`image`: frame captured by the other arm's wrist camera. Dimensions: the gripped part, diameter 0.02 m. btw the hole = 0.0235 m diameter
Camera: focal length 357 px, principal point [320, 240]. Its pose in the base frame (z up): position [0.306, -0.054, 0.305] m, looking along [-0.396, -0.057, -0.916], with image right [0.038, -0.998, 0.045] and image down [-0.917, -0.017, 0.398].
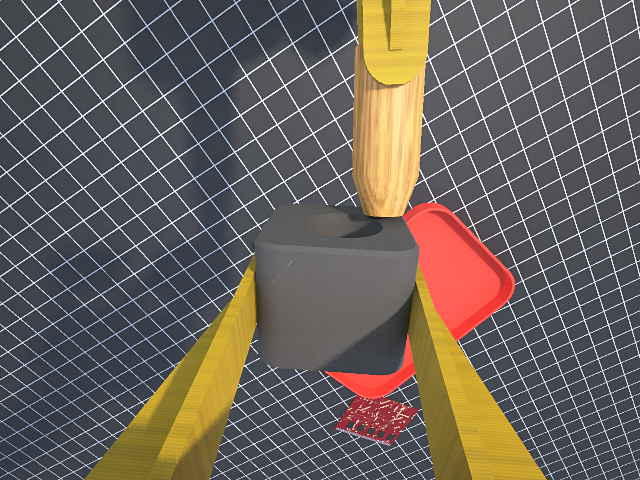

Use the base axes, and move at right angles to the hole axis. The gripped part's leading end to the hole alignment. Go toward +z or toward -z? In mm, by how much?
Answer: +z, 5.4 mm
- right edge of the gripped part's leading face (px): [403, 214]
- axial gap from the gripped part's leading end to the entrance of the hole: 1.9 mm

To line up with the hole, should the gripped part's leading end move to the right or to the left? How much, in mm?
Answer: left, 12.0 mm

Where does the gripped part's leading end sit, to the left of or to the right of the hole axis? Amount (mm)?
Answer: right, 12.0 mm

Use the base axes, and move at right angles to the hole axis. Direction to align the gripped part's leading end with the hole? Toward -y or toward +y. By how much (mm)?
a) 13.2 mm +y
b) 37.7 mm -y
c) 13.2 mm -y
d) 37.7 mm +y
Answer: a

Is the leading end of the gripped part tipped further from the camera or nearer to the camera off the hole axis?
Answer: nearer

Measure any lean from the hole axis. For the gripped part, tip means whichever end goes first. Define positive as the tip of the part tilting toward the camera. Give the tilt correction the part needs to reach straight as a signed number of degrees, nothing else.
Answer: -8
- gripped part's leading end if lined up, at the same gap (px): [343, 218]
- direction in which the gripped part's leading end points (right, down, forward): [0.00, 0.98, 0.21]

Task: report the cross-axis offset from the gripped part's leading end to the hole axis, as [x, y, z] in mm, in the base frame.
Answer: [0.3, 13.2, 5.4]

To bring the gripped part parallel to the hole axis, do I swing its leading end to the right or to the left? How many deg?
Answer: left, 3°

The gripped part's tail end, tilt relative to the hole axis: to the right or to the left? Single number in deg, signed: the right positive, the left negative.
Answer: -3
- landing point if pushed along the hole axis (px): [382, 219]
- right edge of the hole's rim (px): [382, 227]

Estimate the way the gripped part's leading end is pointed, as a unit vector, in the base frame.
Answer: [-0.98, -0.03, 0.20]

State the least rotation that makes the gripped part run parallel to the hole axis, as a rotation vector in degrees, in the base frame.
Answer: [0, -9, -1]

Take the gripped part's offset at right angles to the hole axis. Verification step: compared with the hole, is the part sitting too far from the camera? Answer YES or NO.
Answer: YES

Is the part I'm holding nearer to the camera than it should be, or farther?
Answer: It's farther than it should be.
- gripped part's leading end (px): [383, 214]
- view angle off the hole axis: 72°
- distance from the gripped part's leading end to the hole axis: 14.3 mm
